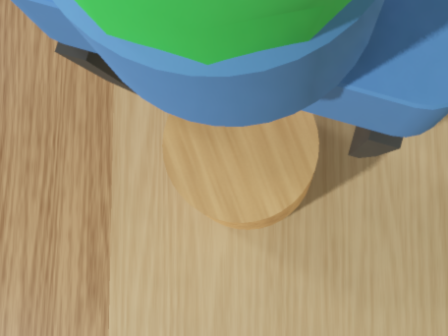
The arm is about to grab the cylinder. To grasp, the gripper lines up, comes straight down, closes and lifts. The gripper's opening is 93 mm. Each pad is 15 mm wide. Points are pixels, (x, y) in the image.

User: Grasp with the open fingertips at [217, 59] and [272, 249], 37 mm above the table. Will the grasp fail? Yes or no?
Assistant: No
